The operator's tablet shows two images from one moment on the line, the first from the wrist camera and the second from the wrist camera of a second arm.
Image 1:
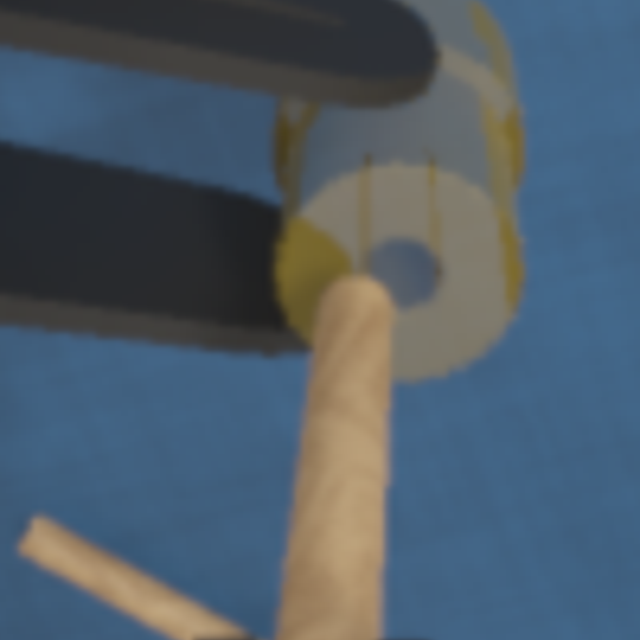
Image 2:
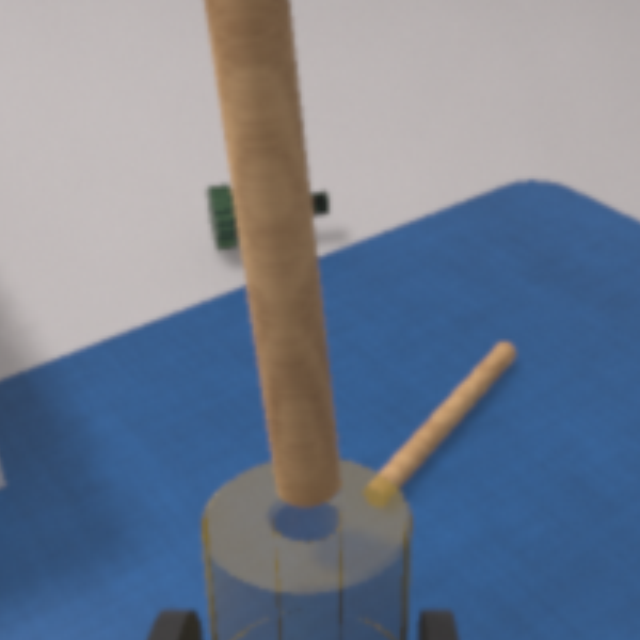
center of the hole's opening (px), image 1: (400, 278)
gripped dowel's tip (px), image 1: (355, 311)
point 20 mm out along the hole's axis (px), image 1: (402, 428)
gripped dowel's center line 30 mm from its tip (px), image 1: (336, 533)
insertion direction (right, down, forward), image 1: [0.00, -0.41, 0.91]
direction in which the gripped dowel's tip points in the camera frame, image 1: [0.02, -0.33, 0.94]
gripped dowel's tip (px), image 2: (309, 485)
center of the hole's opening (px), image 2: (307, 515)
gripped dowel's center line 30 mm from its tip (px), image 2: (264, 138)
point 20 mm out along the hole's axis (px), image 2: (302, 313)
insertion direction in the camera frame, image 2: [0.00, 0.89, 0.45]
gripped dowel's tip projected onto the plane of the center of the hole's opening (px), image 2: (310, 540)
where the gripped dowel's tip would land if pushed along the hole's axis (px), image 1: (356, 272)
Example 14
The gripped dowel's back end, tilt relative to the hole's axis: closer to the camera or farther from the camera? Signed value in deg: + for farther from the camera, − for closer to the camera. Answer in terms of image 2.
-2.4
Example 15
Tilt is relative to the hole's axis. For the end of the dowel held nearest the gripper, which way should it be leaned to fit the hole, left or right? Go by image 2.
right
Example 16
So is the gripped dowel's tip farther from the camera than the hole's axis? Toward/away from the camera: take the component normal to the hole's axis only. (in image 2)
no
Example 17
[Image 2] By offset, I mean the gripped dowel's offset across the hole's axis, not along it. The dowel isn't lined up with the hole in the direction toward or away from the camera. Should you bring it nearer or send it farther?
Farther
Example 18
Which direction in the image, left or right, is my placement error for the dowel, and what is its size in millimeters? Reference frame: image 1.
Left, 3.3 mm
